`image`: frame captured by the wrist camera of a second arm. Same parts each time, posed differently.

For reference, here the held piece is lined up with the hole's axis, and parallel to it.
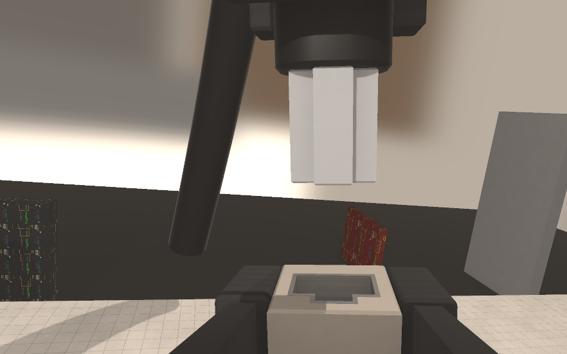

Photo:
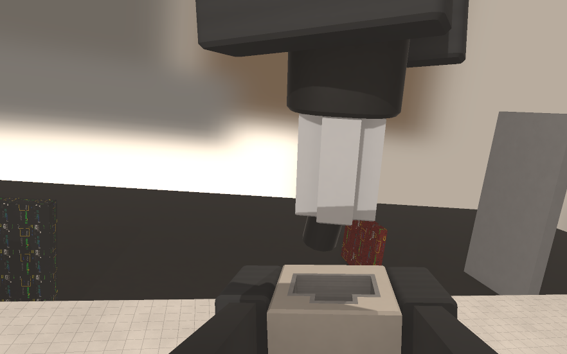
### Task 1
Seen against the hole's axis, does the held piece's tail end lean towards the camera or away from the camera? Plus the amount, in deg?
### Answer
8.7° towards
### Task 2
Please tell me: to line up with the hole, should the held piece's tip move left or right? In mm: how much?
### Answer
0.3 mm left
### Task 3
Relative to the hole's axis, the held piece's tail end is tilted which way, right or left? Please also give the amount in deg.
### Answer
4.0° right
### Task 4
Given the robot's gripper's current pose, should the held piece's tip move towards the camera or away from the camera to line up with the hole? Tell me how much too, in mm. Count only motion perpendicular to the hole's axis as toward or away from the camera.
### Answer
2.5 mm towards

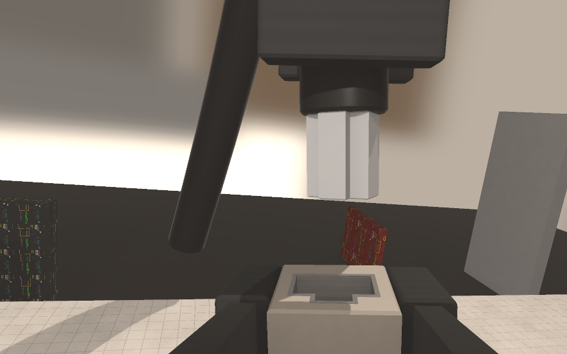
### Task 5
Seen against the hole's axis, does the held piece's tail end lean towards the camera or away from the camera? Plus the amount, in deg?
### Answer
4.3° away
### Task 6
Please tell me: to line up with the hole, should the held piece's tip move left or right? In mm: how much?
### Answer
1.6 mm left
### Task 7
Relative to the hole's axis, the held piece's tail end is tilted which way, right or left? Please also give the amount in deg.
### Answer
0.0°
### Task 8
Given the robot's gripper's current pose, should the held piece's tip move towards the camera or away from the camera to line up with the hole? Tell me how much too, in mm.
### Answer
14.7 mm towards

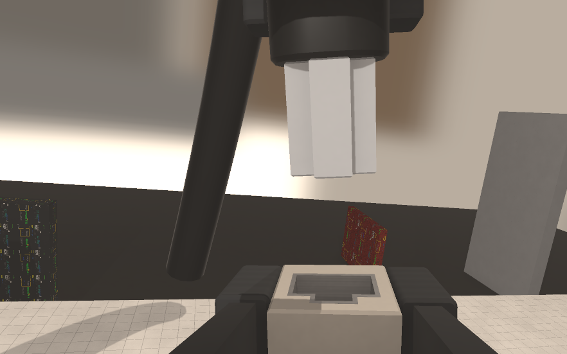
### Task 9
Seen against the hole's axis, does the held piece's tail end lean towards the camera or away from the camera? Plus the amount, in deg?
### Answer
2.9° towards
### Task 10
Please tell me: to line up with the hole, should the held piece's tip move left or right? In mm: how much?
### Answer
0.0 mm
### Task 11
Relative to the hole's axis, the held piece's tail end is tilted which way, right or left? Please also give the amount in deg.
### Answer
1.8° left
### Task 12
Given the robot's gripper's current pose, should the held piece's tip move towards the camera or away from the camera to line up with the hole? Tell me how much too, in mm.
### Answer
0.0 mm

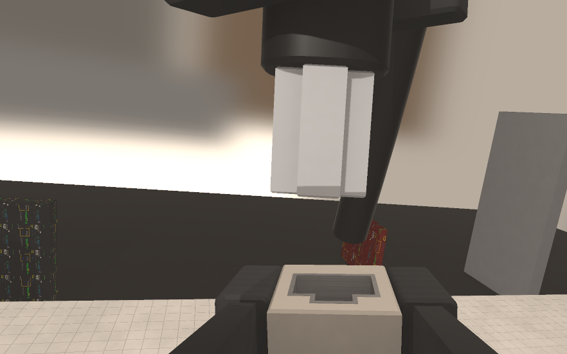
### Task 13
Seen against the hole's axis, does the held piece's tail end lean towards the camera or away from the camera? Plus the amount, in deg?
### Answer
4.1° away
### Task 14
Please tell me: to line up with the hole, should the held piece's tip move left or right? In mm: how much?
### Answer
2.2 mm right
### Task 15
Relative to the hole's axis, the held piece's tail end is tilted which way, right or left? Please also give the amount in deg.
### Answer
3.7° right
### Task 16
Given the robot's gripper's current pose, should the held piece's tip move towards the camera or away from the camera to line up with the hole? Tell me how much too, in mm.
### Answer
6.1 mm away

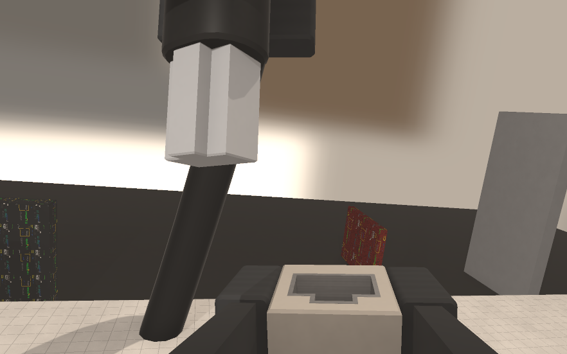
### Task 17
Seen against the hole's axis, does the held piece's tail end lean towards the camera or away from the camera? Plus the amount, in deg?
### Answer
15.5° away
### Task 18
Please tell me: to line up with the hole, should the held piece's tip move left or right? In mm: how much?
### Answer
17.5 mm right
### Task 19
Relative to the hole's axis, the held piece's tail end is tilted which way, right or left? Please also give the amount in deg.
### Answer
3.5° right

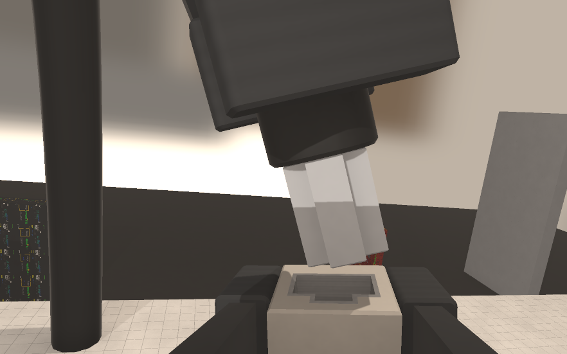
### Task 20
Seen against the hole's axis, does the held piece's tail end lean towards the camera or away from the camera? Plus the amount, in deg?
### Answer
0.0°
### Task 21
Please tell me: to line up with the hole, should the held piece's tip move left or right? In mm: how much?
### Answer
2.1 mm left
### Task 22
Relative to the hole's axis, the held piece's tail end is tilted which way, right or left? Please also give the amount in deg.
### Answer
13.1° left

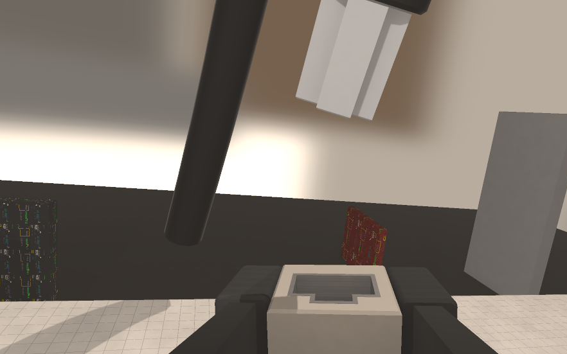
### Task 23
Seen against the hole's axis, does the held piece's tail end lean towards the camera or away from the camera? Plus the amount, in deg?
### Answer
18.3° towards
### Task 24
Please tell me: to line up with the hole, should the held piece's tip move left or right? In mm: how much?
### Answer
0.2 mm left
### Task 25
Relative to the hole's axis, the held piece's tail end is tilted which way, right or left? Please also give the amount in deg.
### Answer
17.7° right
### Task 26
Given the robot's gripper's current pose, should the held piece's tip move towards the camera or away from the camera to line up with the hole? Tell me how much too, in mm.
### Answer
5.0 mm towards
